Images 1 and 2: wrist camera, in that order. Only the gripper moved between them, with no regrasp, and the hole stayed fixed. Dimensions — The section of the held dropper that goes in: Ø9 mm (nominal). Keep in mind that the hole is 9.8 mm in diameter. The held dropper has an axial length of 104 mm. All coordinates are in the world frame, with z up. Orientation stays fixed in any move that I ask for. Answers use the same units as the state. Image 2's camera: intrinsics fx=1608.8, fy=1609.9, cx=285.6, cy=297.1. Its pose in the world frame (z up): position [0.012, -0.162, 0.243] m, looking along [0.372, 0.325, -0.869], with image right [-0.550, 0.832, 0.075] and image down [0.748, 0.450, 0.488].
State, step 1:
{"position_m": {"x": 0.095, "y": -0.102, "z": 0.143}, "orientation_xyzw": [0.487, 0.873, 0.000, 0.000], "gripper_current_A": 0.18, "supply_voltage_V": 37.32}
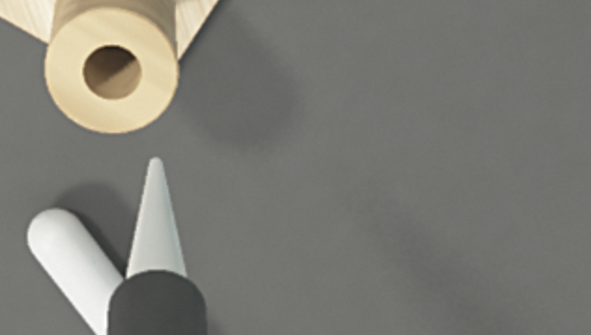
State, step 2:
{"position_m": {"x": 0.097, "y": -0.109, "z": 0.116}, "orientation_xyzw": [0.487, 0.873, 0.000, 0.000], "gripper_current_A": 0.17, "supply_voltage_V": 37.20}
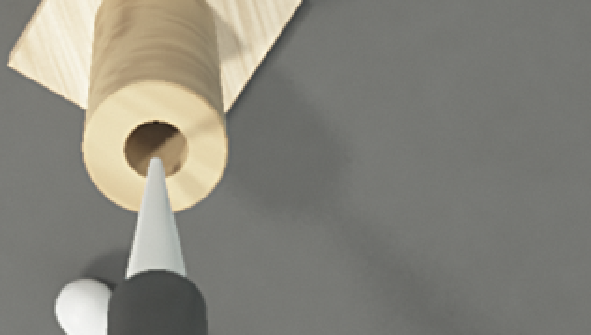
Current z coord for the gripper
0.116 m
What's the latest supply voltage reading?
37.20 V
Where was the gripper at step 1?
{"x": 0.095, "y": -0.102, "z": 0.143}
